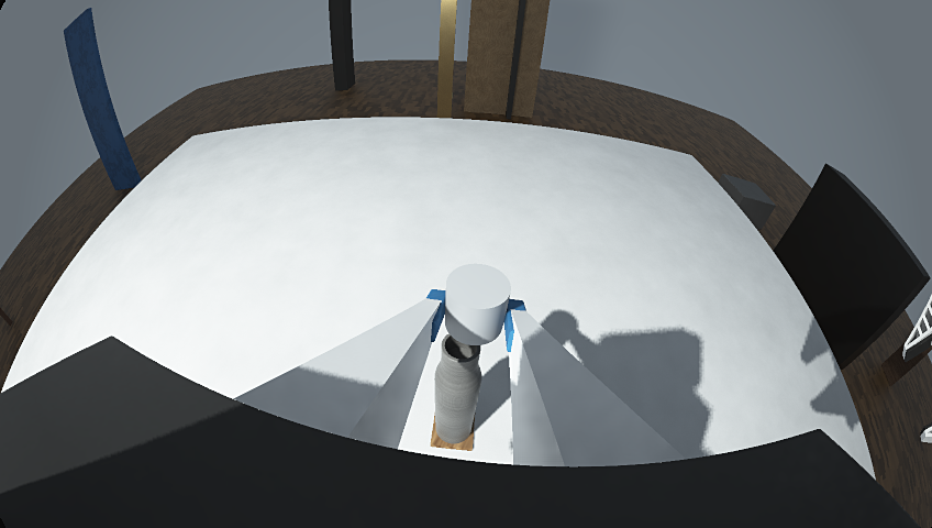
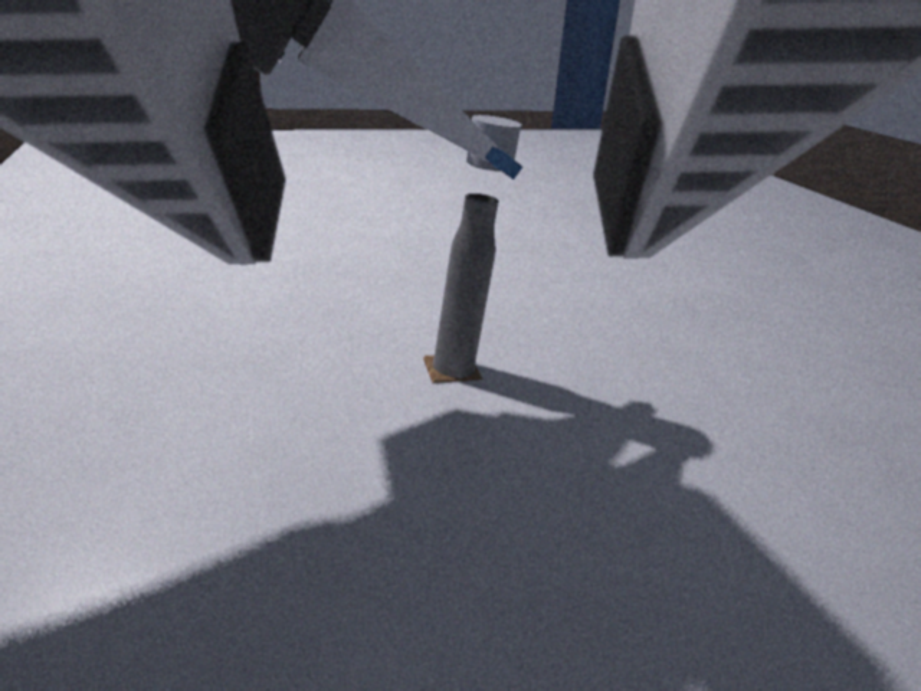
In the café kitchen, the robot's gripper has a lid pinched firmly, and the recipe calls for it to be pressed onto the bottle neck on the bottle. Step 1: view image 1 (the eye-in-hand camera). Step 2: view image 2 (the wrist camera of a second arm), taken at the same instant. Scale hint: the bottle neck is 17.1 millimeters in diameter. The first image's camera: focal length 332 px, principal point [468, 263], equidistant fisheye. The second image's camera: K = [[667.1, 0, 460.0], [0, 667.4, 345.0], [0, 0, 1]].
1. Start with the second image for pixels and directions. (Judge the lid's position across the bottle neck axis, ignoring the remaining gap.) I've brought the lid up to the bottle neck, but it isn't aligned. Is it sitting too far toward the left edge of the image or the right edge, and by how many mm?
The right edge, 1.0 mm

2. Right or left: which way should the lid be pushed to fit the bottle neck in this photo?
It should be pushed to the left.

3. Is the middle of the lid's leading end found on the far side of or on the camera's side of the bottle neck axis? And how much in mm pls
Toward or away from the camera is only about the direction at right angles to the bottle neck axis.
4.0 mm to the camera's side
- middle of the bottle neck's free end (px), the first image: [461, 345]
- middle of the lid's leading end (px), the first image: [473, 322]
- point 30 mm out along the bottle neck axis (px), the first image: [465, 296]
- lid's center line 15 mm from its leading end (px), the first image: [477, 295]
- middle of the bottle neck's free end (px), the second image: [482, 197]
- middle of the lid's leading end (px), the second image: [489, 165]
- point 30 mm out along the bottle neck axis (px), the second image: [492, 134]
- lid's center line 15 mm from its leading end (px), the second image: [495, 133]
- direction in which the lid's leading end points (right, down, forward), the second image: [-0.15, 0.88, 0.45]
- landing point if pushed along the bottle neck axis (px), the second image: [483, 199]
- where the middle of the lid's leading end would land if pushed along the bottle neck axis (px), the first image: [470, 347]
